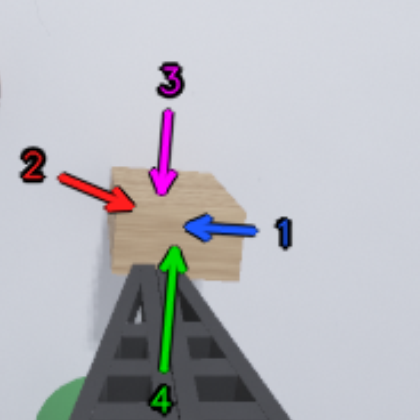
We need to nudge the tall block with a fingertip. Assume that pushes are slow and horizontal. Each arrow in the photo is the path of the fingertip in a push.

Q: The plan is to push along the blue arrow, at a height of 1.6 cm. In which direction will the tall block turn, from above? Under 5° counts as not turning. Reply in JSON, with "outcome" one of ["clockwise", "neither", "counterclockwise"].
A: {"outcome": "clockwise"}

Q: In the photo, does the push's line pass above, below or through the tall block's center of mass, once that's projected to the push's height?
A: Below it

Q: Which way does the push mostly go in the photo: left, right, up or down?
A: left

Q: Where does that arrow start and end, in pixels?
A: From [253, 231] to [189, 226]
